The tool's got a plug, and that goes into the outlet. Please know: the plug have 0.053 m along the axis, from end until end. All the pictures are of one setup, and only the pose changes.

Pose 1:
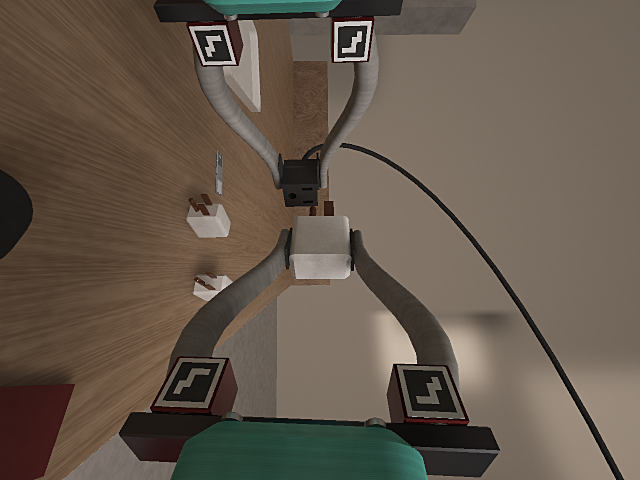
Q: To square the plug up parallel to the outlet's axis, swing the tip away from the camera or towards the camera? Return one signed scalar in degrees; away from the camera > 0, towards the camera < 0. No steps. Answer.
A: -6
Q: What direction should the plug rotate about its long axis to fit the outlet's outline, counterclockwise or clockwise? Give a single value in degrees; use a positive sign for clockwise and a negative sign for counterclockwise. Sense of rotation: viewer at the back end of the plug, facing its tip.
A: 0
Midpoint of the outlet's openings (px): (300, 195)
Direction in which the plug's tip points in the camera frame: [0.02, -0.74, 0.68]
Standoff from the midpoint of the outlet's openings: 0.0130 m

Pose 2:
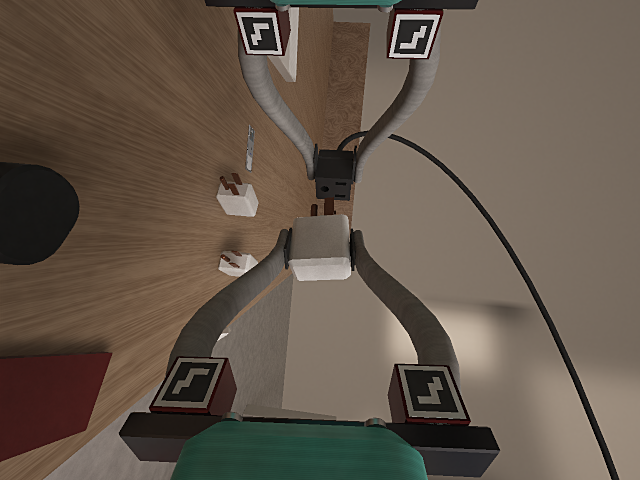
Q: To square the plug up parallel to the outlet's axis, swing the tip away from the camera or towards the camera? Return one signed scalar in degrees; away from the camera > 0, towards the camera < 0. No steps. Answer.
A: -6
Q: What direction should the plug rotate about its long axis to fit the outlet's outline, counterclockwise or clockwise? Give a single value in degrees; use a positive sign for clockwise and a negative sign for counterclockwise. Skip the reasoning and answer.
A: +7
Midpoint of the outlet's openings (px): (333, 189)
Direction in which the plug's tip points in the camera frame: [0.04, -0.80, 0.59]
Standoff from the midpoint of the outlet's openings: 0.0125 m

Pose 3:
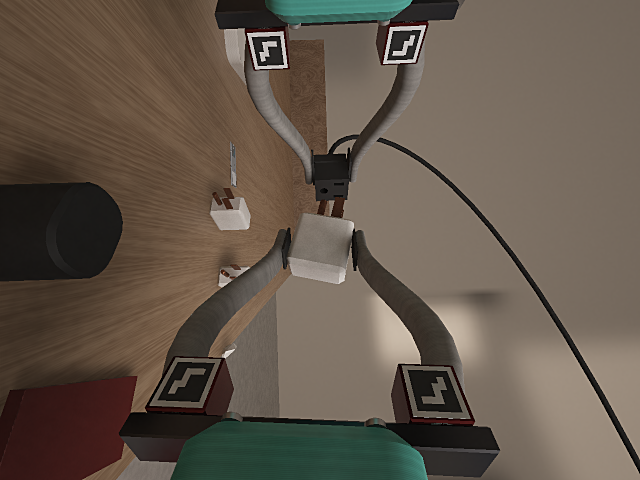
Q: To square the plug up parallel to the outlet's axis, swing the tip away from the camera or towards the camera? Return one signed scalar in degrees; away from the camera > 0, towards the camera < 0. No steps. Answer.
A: +2
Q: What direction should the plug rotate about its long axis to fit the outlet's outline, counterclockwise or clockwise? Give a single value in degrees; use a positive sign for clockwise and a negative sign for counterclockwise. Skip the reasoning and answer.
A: 0
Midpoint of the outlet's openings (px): (331, 190)
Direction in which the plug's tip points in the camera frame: [0.22, -0.85, 0.48]
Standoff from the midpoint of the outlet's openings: 0.0201 m
